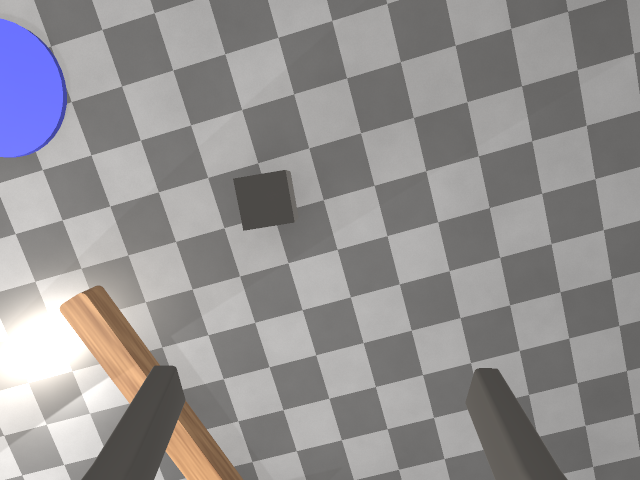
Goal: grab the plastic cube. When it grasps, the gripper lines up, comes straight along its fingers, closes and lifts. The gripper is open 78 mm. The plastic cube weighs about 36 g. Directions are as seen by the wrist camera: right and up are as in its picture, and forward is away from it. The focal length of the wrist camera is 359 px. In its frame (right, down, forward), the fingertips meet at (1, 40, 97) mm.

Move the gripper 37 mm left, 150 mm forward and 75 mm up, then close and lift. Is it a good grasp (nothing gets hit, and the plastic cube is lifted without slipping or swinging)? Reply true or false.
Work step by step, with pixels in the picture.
Open fingertips: (212, 188) and (325, 189)
Their height above the table: 18 mm
Way in: clear.
The fingers overlap it by 20 mm from their tips.
Width at the pads: 36 mm
Once gripped, the pads press on it head-on.
Weight: about 36 g
Center of mass: (268, 199)
The pads can hold that.
Answer: true

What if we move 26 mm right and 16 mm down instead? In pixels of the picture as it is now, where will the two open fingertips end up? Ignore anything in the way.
(278, 444) and (567, 447)

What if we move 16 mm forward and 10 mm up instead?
(201, 331) and (448, 332)

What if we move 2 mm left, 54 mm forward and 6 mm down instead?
(226, 347) and (411, 349)
